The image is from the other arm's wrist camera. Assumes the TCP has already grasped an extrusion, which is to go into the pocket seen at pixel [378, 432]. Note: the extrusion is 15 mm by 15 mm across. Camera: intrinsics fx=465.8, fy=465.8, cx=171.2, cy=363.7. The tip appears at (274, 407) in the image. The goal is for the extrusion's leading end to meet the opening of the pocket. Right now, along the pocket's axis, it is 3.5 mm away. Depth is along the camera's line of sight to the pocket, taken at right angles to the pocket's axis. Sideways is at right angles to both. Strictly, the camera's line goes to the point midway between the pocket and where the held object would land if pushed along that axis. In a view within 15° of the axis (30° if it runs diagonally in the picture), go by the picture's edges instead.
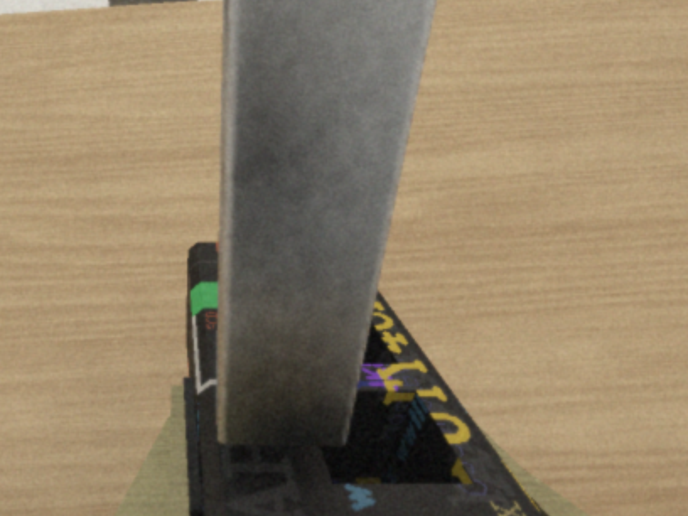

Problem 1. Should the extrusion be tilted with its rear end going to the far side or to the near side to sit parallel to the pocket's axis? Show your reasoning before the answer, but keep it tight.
If it were straight, the extrusion would be seen about 48° from end-on
It's seen about 54° from end-on
Its rear end leans 54 - 48 = 6° to the far side, so its tip points to the near side
Answer: near side

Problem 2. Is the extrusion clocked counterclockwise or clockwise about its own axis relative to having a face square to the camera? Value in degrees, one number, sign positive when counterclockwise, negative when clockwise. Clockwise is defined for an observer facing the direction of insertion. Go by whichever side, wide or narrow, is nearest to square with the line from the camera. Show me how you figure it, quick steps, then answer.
Across its tip, its midline runs from (216, 406) to (333, 407)
Square to the camera, that would run from (217, 400) to (334, 413)
So it's rolled about 10° counterclockwise
Answer: 10

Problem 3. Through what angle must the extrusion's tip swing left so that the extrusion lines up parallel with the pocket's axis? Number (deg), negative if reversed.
4

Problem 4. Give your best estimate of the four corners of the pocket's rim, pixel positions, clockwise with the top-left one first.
(301, 390), (416, 390), (475, 484), (332, 484)

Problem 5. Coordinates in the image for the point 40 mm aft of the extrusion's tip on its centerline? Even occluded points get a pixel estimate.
(311, 30)

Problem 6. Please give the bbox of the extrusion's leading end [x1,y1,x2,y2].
[216, 375, 348, 446]

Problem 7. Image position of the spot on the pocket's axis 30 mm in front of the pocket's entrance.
(465, 206)

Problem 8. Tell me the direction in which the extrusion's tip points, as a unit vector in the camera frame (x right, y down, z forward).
[0.04, 0.86, 0.52]

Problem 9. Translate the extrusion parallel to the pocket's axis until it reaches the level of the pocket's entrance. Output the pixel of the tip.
(271, 426)

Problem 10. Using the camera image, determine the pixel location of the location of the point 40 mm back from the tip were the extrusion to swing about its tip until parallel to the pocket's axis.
(343, 28)
